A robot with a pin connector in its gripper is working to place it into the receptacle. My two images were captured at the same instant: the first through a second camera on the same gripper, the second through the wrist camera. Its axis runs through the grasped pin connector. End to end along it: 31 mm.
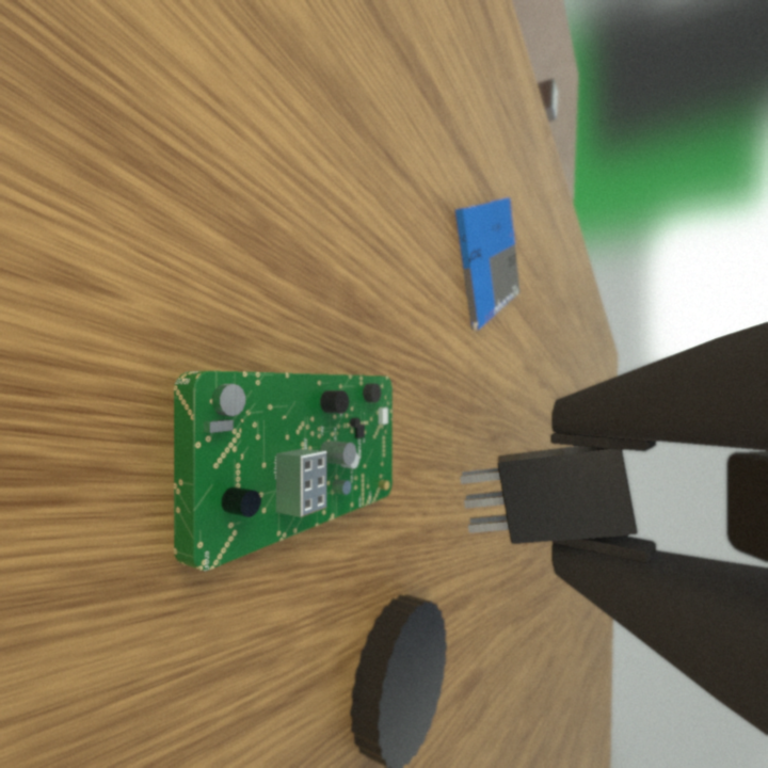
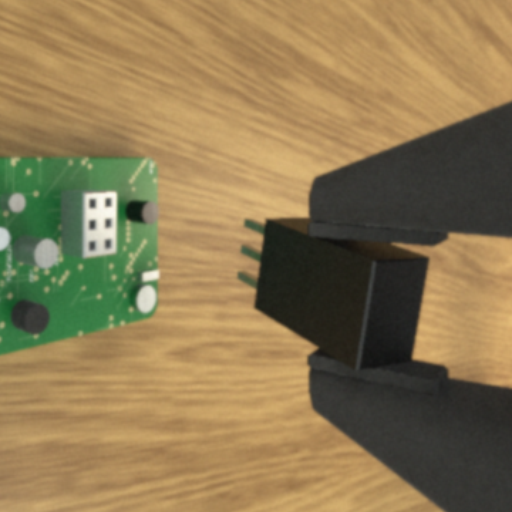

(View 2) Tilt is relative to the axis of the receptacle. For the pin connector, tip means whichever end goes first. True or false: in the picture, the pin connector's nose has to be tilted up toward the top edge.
False

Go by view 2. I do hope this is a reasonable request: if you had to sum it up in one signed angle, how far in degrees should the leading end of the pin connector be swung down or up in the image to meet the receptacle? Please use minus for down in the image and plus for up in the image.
-12°

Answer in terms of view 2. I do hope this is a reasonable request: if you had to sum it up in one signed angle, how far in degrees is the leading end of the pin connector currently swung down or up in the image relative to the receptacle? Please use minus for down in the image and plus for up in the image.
+12°

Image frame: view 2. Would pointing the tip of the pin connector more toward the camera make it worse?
No

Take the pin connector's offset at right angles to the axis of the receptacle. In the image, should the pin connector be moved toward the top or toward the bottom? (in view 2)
Top

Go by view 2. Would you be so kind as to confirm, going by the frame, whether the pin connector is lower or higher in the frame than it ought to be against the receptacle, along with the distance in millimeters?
Lower, 0.9 mm

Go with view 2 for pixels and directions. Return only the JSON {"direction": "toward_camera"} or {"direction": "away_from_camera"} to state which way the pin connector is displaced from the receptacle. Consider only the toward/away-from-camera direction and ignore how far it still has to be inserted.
{"direction": "away_from_camera"}

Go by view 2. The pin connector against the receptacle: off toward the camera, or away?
away

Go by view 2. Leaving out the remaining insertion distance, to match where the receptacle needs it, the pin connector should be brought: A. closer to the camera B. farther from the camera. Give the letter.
A
